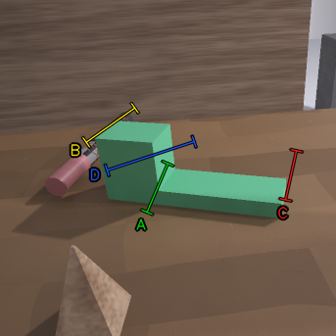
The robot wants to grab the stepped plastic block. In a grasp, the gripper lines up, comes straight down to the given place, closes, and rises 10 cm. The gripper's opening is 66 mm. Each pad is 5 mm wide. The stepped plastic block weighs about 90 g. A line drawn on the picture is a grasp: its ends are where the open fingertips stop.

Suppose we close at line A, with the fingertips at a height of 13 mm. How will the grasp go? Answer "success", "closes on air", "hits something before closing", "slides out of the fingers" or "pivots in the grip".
success
